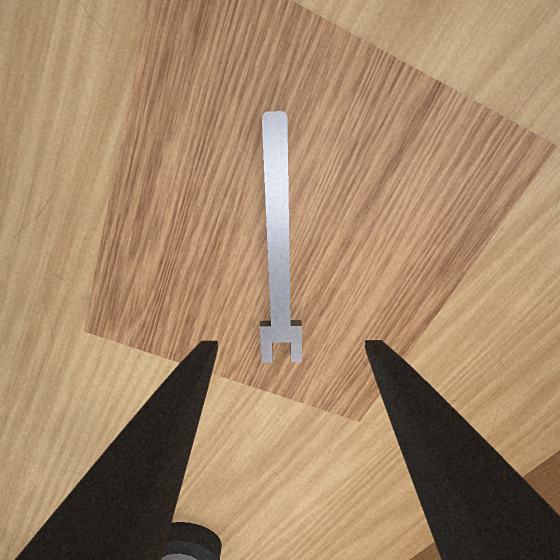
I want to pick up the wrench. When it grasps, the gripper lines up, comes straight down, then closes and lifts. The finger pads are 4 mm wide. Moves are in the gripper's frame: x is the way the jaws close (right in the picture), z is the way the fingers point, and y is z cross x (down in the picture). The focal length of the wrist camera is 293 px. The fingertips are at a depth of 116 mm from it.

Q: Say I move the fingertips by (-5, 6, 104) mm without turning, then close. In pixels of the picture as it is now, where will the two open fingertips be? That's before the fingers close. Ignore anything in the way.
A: (240, 267) and (320, 267)

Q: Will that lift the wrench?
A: Yes

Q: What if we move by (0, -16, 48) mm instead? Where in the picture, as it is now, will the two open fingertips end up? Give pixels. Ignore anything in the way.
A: (233, 264) and (343, 264)

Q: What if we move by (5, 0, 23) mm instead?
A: (238, 315) and (363, 315)
